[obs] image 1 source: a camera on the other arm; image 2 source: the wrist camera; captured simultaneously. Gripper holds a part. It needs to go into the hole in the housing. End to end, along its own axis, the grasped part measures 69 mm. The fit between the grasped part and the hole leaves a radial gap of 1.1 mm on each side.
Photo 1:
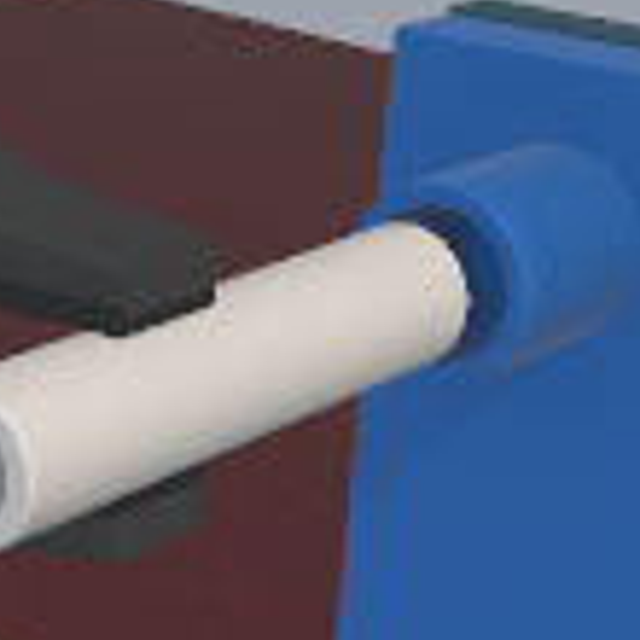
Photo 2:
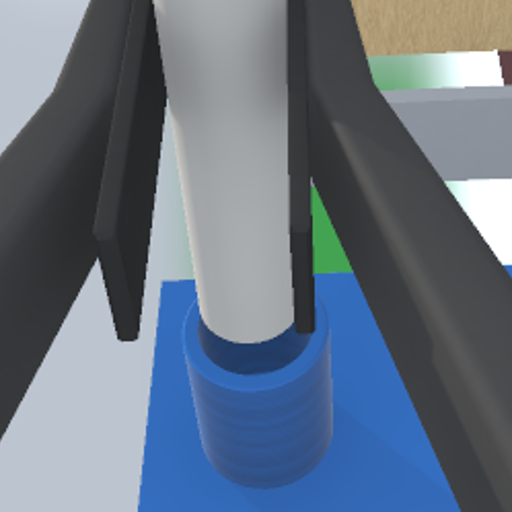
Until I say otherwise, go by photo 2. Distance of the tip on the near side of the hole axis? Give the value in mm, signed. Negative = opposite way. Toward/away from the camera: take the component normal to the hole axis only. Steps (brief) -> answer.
Photo 2: tip at [250, 300], hole at [255, 325]
Photo 1: tip at [404, 294], hole at [433, 286]
Let g be the gap along the axis, d the offset away from photo 2's camera, and s the offset to the right in photo 2
s ≈ -0.3 mm
In photo 2 it looks 3.3 mm out along the axis: 0.6 g + 0.8 d = 3.3
In photo 1 it looks 2.8 mm out along the axis: 0.51 g - 0.79 d + 0.34 s = 2.8
Solving: g = 5.6 mm, d = -0.1 mm
Answer: 0.1
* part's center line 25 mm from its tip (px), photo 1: [263, 350]
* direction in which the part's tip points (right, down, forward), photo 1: [0.53, -0.34, 0.78]
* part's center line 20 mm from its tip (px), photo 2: [240, 195]
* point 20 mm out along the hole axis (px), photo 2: [244, 225]
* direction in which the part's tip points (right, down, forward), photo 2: [0.01, 0.76, 0.65]
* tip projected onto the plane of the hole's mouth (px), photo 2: [253, 326]
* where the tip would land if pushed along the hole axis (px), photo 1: [432, 283]
